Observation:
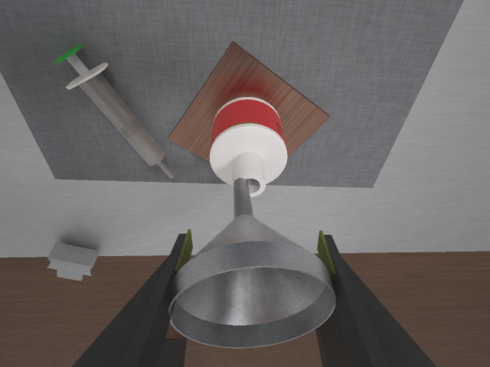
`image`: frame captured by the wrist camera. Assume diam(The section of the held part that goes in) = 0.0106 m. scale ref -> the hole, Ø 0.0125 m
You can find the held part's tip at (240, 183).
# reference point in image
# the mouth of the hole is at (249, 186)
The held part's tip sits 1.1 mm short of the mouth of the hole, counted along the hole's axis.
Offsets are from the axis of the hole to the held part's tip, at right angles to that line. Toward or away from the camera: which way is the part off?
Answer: Toward the camera
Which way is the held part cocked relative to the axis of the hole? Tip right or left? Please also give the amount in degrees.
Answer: left, 3 deg
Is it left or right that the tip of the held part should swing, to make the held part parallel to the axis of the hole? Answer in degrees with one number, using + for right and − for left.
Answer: 3
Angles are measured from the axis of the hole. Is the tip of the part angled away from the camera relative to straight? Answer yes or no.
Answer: yes
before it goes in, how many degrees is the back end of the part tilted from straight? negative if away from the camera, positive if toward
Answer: +2°
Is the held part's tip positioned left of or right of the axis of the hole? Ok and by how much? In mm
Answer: left, 5 mm
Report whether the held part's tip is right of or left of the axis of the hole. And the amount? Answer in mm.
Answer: left, 5 mm
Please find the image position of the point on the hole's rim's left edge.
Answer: (239, 186)
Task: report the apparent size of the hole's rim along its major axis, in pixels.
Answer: 21 px
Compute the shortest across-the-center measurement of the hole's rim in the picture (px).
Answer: 15 px
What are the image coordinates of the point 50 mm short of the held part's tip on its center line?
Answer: (247, 253)
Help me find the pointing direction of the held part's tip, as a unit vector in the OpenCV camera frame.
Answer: [-0.07, -0.65, 0.76]
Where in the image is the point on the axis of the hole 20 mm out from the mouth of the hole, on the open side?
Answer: (251, 210)
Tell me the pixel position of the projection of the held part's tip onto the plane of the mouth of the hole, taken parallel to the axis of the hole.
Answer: (240, 182)
